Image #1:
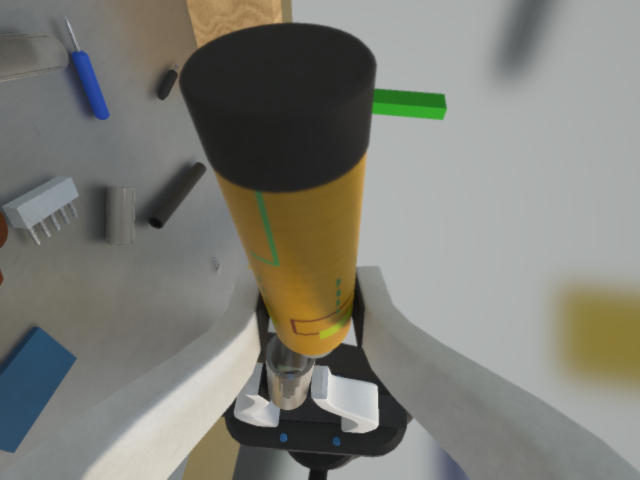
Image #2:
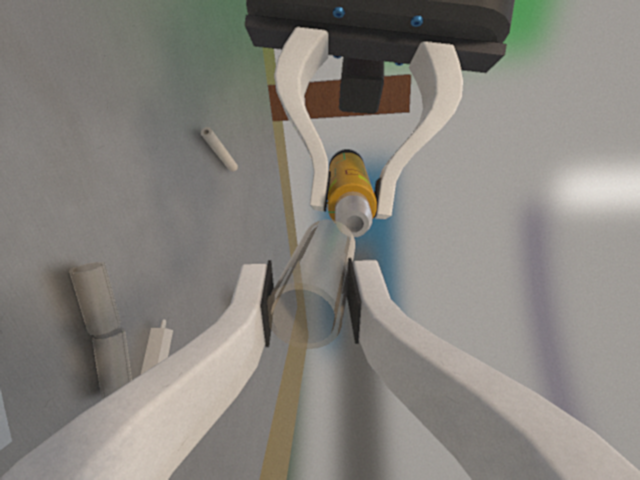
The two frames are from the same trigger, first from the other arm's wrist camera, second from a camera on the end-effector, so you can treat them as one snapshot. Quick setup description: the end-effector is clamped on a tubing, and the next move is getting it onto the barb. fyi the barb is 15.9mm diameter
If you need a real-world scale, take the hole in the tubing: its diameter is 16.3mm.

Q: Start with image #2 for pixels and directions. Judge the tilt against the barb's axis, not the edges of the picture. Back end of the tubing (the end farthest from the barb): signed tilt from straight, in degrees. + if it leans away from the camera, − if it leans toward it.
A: -5°
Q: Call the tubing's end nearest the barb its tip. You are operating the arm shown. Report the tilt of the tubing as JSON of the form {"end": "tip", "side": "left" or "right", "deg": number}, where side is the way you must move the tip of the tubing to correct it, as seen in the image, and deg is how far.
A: {"end": "tip", "side": "left", "deg": 7}
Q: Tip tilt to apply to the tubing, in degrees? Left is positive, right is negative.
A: +7°
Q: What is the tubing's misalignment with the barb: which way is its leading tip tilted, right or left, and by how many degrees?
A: Right, 7 degrees
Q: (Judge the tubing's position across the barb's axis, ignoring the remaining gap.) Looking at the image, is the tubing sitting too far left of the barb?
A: Yes
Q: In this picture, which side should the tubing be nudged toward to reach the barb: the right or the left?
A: It should be nudged toward the right.
